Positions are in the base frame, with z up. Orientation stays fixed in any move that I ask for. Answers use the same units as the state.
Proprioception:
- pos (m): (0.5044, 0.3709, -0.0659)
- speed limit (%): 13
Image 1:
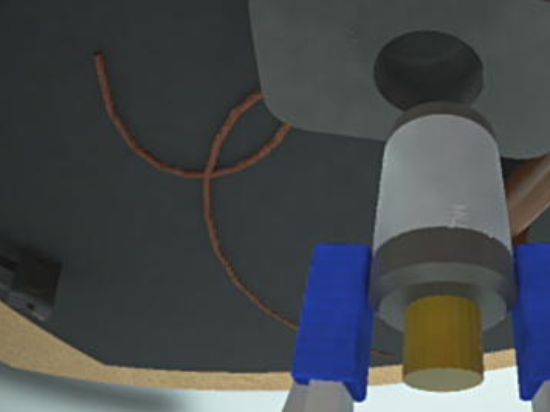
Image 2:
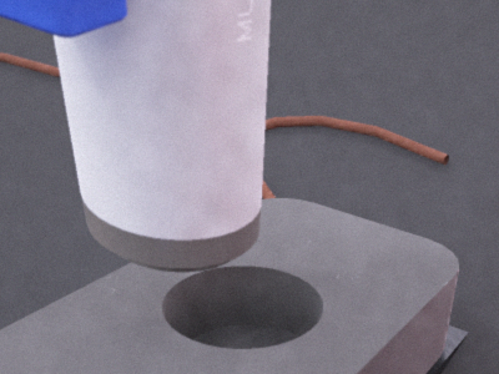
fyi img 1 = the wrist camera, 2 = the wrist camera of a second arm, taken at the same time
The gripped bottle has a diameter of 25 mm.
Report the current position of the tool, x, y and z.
(0.5044, 0.3709, -0.0659)
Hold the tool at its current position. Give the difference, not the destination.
(0.0000, 0.0000, 0.0000)
